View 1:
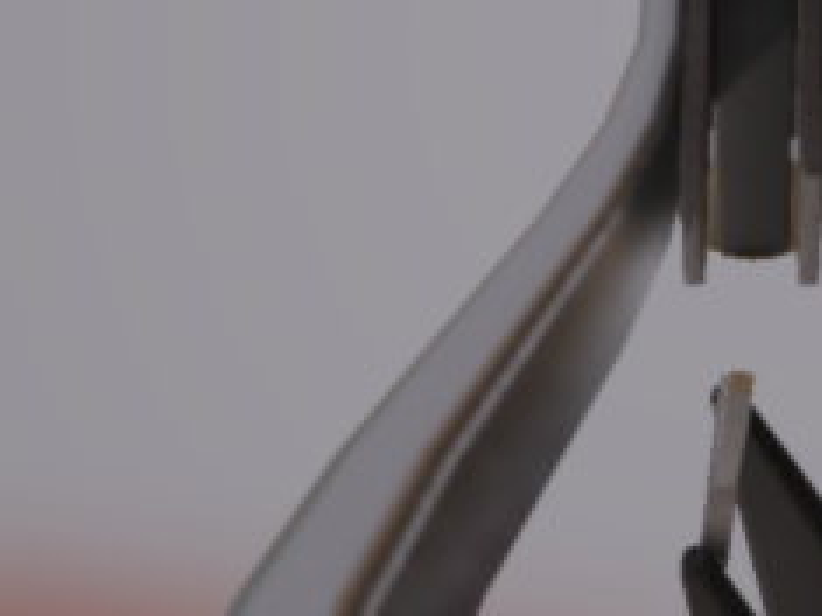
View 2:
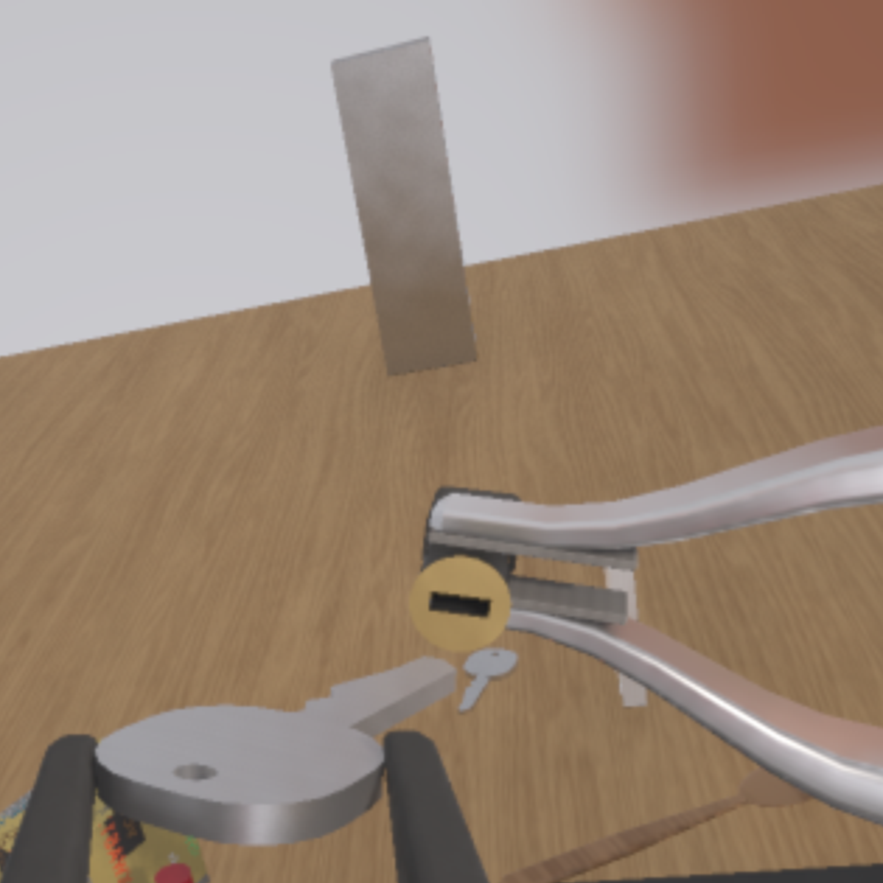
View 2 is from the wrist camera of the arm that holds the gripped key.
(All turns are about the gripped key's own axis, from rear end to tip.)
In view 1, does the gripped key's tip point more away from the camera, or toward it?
toward
